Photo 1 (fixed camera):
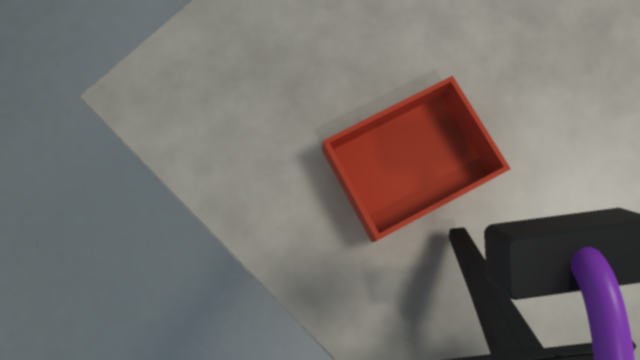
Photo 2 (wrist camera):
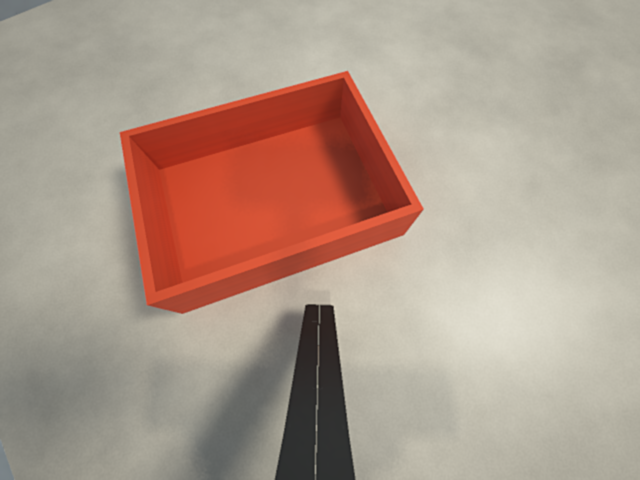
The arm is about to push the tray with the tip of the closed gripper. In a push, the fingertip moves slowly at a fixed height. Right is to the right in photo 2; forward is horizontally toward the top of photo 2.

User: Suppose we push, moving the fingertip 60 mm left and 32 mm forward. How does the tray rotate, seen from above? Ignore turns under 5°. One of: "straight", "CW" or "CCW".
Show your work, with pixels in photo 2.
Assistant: The push goes from (319, 310) to (197, 243).
In photo 2, it goes mostly left.
The center of mass is at (270, 191).
The push's line passes below the center of mass.
Pushing left, below the center of mass, turns it clockwise.
Answer: CW

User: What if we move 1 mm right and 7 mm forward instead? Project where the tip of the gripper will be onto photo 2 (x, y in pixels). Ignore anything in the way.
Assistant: (321, 295)

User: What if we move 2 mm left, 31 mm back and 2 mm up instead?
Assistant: (314, 387)
